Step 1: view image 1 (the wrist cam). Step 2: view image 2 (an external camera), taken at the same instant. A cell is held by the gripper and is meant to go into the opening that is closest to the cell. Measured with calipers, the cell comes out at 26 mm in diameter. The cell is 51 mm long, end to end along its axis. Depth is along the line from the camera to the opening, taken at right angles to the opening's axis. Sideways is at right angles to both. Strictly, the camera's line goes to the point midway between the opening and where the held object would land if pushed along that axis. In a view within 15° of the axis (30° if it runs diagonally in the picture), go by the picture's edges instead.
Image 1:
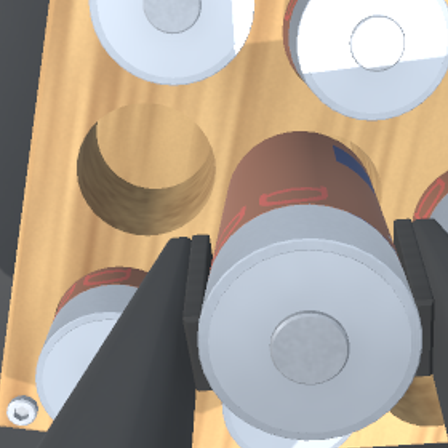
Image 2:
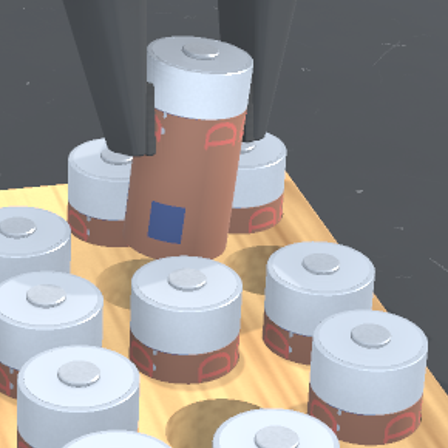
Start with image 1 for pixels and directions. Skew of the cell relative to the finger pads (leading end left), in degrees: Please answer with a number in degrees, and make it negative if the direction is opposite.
0
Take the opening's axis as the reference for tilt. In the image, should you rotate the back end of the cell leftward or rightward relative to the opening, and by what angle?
Rightward, 6°
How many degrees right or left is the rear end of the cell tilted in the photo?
6° left.
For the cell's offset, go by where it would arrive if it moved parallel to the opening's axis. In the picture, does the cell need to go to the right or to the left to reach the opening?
It needs to go to the right.
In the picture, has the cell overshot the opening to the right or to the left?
It has overshot to the left.
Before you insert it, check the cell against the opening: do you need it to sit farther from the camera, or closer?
Farther
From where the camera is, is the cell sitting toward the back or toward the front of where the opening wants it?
front
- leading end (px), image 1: (300,201)
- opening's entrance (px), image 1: (315,198)
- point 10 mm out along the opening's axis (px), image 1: (323,215)
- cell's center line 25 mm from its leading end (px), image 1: (303,257)
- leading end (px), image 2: (174,241)
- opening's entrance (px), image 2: (147,284)
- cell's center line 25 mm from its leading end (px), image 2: (187,149)
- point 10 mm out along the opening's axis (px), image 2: (149,250)
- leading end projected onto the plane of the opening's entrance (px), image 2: (172,288)
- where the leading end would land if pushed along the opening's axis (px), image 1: (291,179)
